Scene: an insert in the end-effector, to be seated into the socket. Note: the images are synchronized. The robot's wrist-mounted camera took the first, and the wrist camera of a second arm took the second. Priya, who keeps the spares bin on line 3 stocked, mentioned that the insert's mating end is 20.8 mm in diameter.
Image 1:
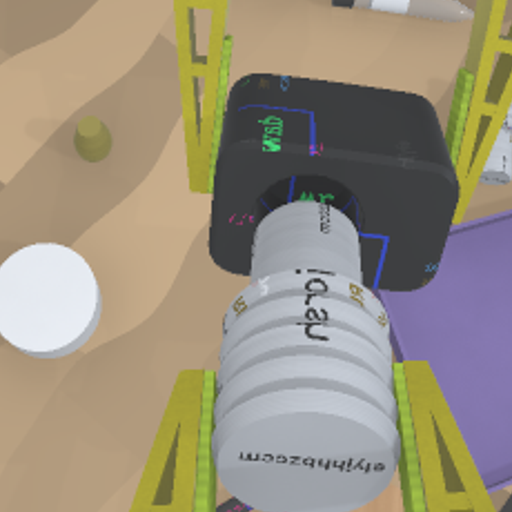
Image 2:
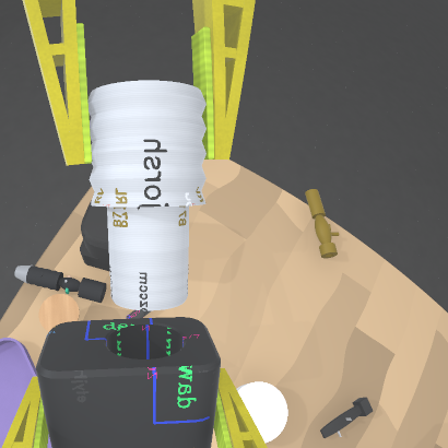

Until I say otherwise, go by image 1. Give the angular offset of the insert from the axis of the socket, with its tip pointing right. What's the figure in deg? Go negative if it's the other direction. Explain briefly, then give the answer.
Tip at [306, 242]
50 mm back along its center line: [305, 441]
If it were straight, that would be at [308, 430]
The difference has a component of 3.2 px left
At about 6.55 px/mm, that's 3.2 / 6.55 = 0.5 mm
Its back end leans asin(0.5 / 50) = 1° that way, so its tip points right
=> +1
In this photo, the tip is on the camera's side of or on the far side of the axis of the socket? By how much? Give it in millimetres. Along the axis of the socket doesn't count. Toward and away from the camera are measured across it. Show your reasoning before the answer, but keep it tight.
Image 1: tip at [306, 242], socket at [307, 222]
Image 2: tip at [149, 298], socket at [145, 339]
Let g be the gap along the axis, d the offset away from image 1's camera, and s the offset to the right in image 1
s ≈ -0.3 mm
In image 1 it looks 3.8 mm out along the axis: 0.55 g + 0.84 d = 3.8
In image 2 it looks 11.1 mm out along the axis: 0.89 g + 0.44 d - 0.09 s = 11.1
Solving: g = 15.1 mm, d = -5.4 mm
=> 5.4 mm to the camera's side
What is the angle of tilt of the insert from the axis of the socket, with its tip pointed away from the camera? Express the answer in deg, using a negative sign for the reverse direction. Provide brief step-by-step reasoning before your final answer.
If it were straight, the insert would be seen about 34° from end-on
It's seen about 37° from end-on
Its back end leans 37 - 34 = 3° away from the camera, so its tip points towards the camera
=> -3
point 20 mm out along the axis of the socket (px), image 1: [308, 278]
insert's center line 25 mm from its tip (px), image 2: [148, 207]
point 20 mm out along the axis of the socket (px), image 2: [144, 275]
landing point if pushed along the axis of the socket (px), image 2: [149, 346]
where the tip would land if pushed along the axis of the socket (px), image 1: [305, 202]
